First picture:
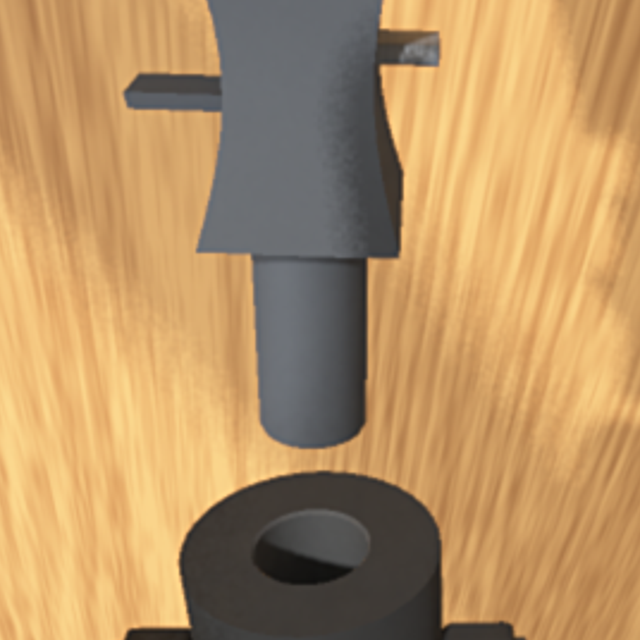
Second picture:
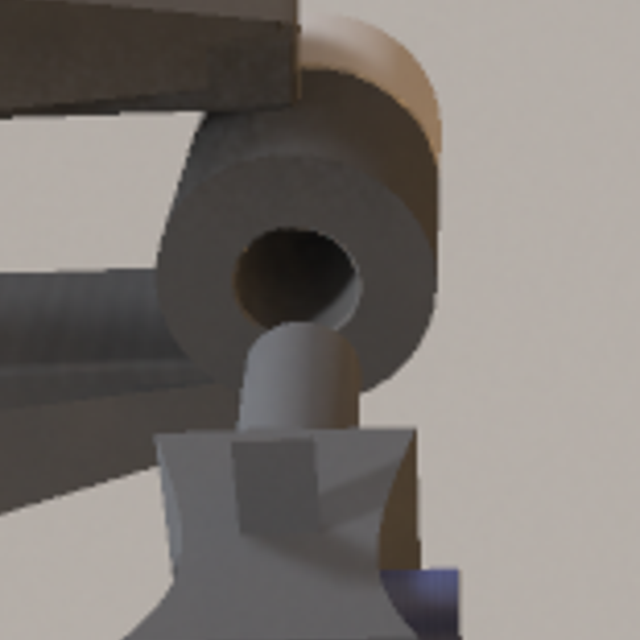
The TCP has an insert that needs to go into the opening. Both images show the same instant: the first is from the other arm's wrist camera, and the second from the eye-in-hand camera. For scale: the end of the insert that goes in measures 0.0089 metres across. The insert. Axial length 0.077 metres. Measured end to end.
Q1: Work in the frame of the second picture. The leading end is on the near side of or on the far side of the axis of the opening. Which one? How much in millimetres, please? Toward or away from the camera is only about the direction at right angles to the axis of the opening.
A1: Far side, 0.8 mm
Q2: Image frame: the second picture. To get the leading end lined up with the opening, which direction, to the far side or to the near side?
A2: Near side
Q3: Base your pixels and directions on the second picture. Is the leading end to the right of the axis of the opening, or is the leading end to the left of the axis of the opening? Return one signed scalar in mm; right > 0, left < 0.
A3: 1.6
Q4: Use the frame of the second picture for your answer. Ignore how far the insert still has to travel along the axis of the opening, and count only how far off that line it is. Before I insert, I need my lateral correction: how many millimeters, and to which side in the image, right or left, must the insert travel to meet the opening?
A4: 1.6 mm, left
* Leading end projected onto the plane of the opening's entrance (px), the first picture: [324, 535]
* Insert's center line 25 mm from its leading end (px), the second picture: [287, 571]
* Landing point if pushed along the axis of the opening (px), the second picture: [313, 297]
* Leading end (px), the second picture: [303, 368]
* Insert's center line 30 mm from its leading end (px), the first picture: [305, 48]
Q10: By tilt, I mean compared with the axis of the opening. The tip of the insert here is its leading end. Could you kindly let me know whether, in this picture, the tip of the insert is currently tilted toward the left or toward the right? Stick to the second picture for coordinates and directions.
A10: The tip is tilted toward the left.
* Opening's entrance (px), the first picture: [310, 545]
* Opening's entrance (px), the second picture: [296, 285]
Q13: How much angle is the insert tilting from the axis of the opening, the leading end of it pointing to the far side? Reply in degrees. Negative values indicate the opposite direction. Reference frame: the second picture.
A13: -3
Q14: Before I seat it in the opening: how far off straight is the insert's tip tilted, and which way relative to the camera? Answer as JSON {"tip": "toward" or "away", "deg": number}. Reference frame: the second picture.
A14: {"tip": "toward", "deg": 3}
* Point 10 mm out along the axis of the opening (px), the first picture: [300, 452]
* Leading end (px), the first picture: [313, 422]
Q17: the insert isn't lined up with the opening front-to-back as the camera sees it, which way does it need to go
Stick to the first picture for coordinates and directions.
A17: forward, toward the camera
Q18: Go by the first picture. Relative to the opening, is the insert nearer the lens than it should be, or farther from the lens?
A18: Farther
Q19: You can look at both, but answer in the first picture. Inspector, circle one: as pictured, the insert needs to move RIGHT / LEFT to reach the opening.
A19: Left
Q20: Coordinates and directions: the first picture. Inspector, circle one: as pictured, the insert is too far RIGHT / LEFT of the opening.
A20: Right
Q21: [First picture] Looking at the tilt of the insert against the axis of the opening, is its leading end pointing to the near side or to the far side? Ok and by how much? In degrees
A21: Near side, 1°
